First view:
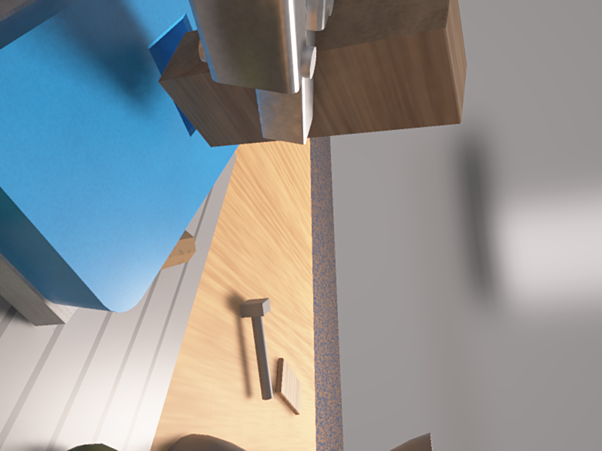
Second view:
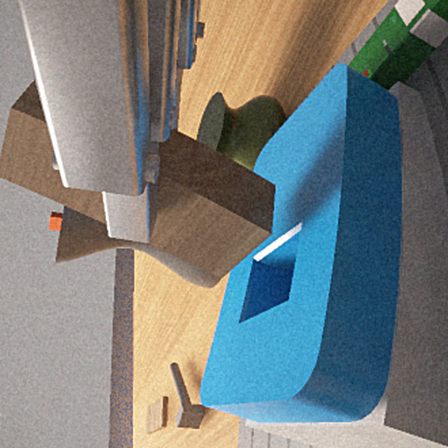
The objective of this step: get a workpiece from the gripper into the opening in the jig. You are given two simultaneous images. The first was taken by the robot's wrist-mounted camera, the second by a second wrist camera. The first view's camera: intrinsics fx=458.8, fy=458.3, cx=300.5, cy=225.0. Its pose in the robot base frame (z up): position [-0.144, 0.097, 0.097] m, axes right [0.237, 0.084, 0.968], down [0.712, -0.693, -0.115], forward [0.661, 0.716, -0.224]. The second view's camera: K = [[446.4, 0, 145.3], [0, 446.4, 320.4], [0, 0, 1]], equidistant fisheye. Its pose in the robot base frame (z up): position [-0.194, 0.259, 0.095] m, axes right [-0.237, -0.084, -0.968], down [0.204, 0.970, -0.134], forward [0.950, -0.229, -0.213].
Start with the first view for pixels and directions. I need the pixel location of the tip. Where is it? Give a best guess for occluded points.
[197, 92]
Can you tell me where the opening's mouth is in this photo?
[188, 75]
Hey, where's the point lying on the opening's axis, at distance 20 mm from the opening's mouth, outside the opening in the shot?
[250, 69]
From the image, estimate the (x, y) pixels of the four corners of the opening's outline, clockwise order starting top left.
[151, 48], [185, 18], [217, 97], [190, 132]
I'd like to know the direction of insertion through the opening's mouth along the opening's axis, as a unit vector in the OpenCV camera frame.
[-0.93, -0.03, 0.37]
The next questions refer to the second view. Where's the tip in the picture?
[249, 233]
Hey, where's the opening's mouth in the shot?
[268, 276]
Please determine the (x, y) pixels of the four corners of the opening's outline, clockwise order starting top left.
[254, 259], [299, 226], [286, 297], [240, 319]
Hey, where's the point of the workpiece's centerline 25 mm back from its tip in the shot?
[166, 190]
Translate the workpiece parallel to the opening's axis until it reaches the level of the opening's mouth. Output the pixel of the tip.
[274, 244]
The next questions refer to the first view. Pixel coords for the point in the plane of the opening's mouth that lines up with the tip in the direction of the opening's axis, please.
[172, 94]
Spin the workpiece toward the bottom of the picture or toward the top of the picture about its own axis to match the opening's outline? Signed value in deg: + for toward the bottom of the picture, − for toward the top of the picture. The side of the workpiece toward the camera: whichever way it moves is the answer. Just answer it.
-13
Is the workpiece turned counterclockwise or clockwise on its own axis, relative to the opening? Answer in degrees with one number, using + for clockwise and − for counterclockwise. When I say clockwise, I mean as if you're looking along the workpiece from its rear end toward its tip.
-13
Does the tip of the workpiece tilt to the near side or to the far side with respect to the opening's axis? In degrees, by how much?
4 degrees to the far side
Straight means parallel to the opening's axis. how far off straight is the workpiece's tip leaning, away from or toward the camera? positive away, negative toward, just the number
+4°
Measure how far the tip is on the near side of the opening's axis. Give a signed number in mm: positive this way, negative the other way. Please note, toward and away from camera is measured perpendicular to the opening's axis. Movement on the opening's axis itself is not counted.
9
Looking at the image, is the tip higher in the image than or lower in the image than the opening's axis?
lower
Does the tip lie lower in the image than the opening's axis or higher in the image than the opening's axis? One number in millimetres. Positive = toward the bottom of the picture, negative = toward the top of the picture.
5
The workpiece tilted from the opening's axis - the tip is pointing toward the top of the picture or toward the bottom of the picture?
down
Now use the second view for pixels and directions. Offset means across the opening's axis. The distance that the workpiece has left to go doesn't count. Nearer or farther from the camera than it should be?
farther
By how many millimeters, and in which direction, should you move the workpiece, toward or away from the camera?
5 mm toward the camera
